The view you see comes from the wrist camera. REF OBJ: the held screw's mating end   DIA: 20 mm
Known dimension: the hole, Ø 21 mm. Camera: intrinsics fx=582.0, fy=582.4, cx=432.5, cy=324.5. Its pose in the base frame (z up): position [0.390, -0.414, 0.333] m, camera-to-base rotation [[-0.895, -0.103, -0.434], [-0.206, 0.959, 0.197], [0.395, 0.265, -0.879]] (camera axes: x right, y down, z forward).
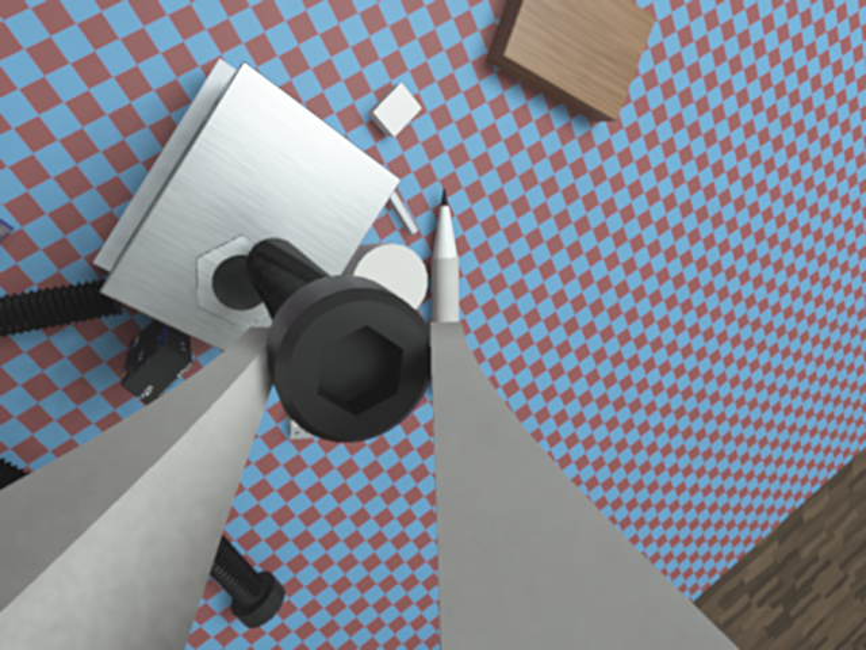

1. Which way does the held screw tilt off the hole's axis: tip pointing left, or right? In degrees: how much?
1° right
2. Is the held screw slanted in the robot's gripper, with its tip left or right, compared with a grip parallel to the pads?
Left
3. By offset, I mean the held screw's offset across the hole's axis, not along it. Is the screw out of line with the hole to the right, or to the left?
right
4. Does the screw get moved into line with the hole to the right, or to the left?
left
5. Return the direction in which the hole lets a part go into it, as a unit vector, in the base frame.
[0.00, 0.00, -1.00]
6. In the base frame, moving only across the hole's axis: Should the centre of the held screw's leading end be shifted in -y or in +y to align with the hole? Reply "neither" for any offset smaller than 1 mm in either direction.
+y
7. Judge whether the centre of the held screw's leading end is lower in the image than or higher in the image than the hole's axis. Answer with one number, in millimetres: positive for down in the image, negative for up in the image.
-7.4
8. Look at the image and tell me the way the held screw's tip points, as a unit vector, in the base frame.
[-0.01, 0.00, -1.00]
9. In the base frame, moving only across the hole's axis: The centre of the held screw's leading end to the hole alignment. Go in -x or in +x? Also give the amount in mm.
8.9 mm +x
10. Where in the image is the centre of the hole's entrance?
(242, 283)
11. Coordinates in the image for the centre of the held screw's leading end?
(273, 264)
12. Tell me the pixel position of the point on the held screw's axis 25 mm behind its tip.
(284, 277)
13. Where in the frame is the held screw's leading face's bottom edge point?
(275, 288)
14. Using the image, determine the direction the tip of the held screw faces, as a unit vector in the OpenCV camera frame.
[-0.39, -0.27, 0.88]
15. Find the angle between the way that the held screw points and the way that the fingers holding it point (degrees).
23
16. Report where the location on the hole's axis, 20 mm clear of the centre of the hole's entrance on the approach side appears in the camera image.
(248, 295)
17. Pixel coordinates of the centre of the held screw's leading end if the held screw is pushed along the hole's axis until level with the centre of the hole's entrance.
(270, 260)
